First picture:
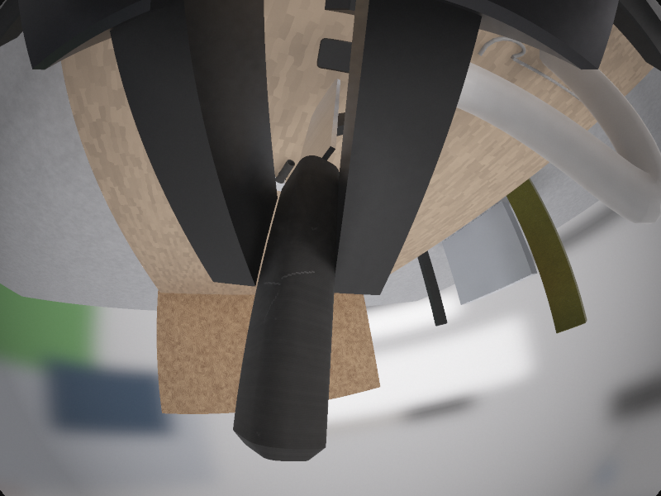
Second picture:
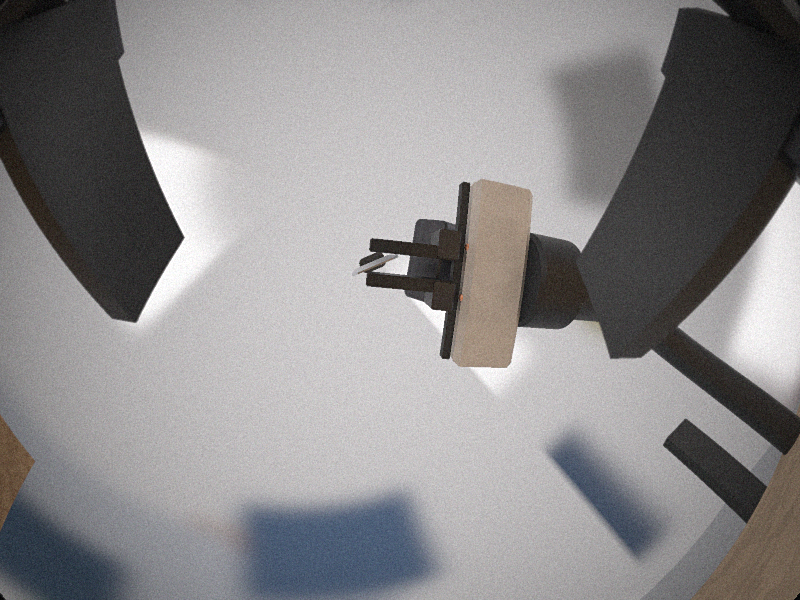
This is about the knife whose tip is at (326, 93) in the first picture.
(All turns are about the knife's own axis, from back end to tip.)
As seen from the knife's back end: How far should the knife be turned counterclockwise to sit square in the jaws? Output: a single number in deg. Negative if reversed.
29

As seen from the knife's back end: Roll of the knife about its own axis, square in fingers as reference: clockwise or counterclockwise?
Clockwise

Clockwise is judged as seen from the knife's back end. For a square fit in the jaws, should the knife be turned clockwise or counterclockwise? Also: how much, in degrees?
Counterclockwise, 29 degrees
